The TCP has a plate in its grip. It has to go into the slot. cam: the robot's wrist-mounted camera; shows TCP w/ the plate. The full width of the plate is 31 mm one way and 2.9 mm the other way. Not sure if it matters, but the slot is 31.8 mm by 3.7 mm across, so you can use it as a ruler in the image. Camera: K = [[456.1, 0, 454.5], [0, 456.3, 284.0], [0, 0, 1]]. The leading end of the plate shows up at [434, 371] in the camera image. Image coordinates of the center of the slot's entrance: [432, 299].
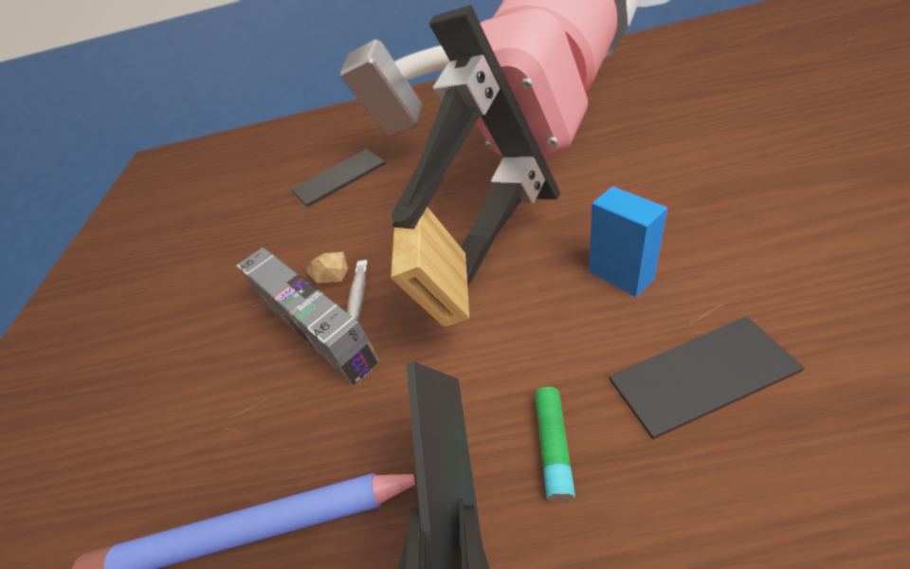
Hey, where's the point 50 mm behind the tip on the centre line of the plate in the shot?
[453, 531]

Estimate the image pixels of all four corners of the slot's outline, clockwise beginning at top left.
[406, 279], [415, 276], [455, 316], [448, 319]

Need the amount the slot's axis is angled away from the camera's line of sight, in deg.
54.5 degrees

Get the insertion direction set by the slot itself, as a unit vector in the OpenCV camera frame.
[-0.03, -0.80, 0.61]

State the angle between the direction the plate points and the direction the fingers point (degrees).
42.8 degrees

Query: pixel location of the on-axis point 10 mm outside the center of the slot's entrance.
[432, 320]

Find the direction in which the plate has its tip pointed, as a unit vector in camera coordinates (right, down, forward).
[-0.14, -0.88, 0.46]

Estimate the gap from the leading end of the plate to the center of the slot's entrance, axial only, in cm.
3.26 cm

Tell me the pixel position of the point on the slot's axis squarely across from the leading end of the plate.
[433, 374]

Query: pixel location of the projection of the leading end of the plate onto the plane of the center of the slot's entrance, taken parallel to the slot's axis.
[433, 296]

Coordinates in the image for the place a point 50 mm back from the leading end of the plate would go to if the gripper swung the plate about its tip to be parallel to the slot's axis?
[435, 530]

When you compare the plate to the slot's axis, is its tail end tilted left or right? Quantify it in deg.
Right, 6.3 degrees

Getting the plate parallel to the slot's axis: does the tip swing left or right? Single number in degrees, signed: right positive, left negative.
6.3

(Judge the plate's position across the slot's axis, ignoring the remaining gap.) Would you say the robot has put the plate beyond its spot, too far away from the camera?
No

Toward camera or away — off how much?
2.1 mm toward the camera.

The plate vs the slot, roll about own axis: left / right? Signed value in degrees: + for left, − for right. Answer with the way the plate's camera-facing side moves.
0.9

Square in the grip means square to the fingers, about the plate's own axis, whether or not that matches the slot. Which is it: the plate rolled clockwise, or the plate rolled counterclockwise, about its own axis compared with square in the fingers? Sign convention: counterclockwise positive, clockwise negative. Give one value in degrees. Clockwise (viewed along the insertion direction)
30.0

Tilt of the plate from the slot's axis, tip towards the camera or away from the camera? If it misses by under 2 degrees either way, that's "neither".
Towards
